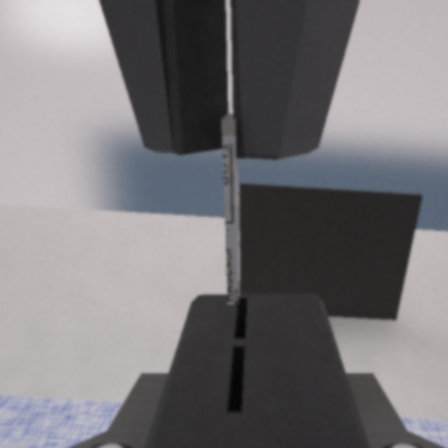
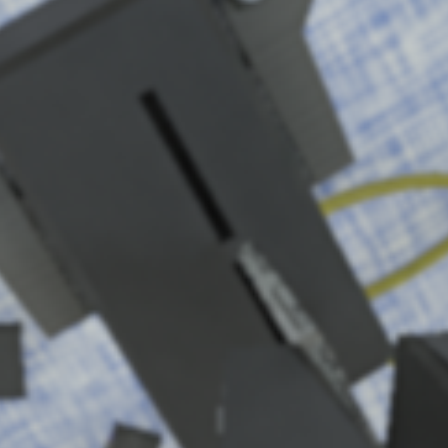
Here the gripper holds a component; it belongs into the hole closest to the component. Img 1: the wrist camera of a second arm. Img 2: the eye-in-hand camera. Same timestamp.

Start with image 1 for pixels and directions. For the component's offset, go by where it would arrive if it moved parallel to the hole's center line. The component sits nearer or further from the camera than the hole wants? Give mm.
Nearer, 5.7 mm.
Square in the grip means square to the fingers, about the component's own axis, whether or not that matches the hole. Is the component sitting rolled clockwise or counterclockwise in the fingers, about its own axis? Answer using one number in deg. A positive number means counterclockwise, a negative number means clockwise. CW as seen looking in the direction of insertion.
30.9
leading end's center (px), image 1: (234, 284)
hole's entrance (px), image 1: (241, 316)
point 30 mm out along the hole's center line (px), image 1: (239, 179)
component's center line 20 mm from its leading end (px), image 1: (232, 185)
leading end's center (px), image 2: (285, 317)
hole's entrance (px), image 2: (277, 327)
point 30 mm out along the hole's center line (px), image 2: (340, 421)
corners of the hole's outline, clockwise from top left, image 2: (231, 263), (247, 254), (321, 386), (306, 395)
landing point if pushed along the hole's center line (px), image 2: (267, 291)
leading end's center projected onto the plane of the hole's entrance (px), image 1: (235, 326)
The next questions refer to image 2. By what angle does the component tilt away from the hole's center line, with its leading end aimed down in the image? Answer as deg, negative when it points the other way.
0.0
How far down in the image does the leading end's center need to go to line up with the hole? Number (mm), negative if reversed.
5.5
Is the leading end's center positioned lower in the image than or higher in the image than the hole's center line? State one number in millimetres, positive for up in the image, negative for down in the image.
5.5
